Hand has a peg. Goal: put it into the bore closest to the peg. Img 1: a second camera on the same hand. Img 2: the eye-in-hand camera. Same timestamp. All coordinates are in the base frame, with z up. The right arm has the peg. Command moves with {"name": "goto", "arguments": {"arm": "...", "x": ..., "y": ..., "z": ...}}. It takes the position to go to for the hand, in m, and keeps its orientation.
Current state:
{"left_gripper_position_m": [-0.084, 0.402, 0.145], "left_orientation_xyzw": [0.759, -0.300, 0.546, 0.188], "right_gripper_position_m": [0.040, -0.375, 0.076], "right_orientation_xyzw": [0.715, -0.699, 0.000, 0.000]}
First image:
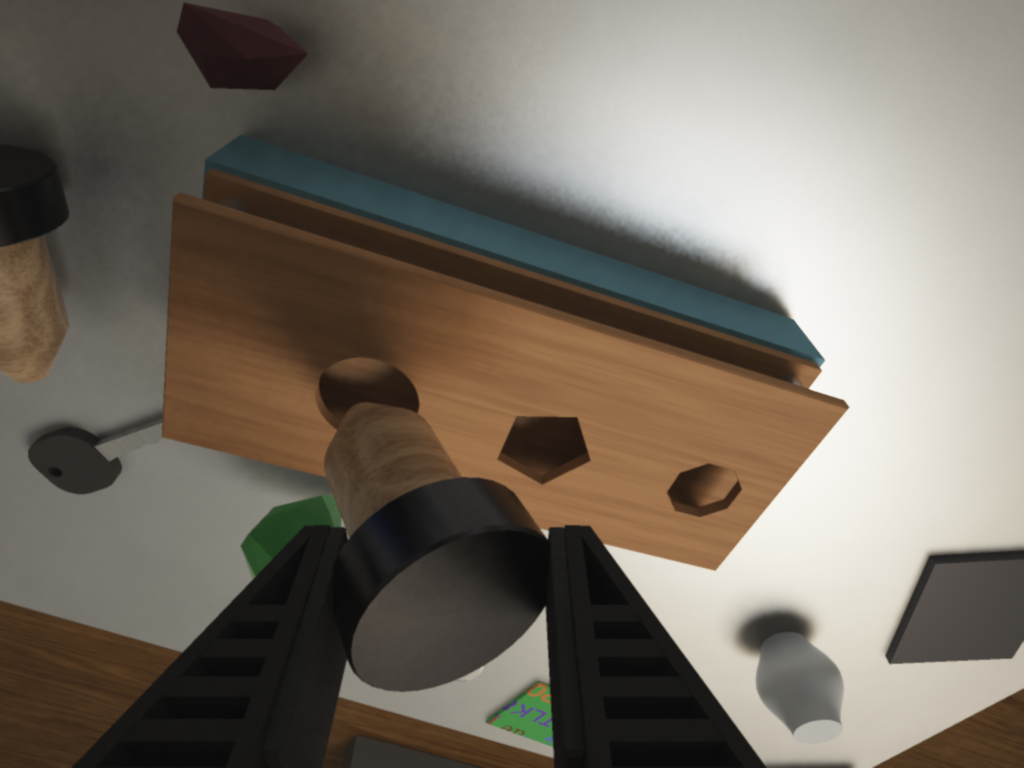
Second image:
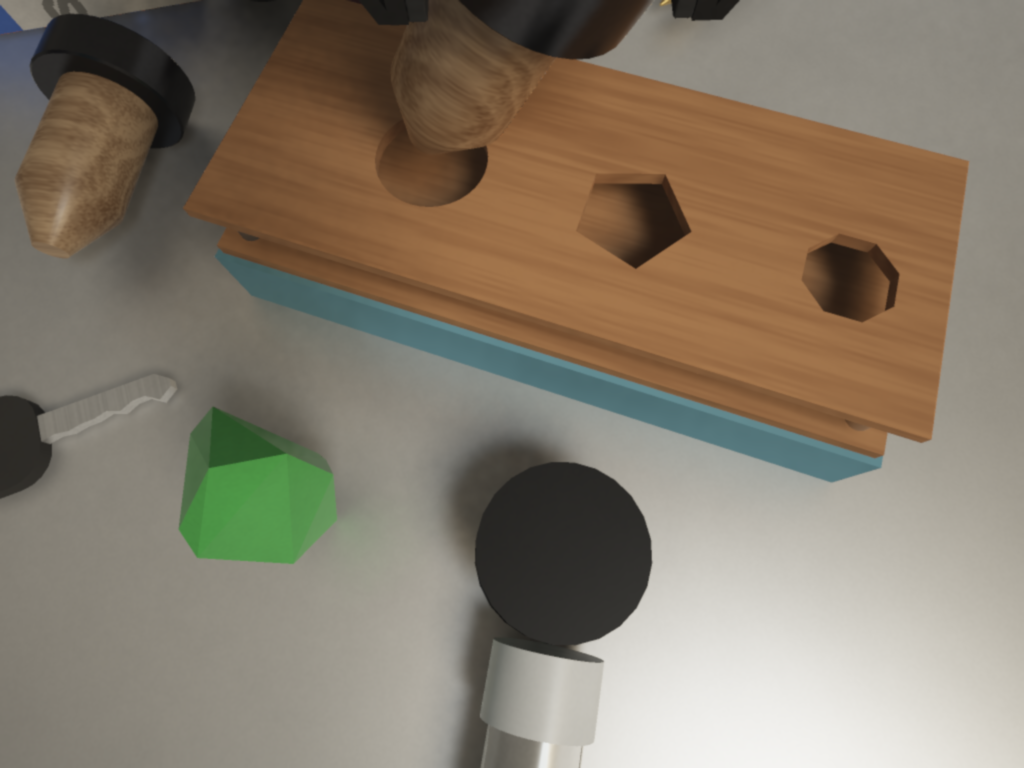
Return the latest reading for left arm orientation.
[0.759, -0.300, 0.546, 0.188]
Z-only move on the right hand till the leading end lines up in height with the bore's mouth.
{"name": "goto", "arguments": {"arm": "right", "x": 0.040, "y": -0.375, "z": 0.070}}
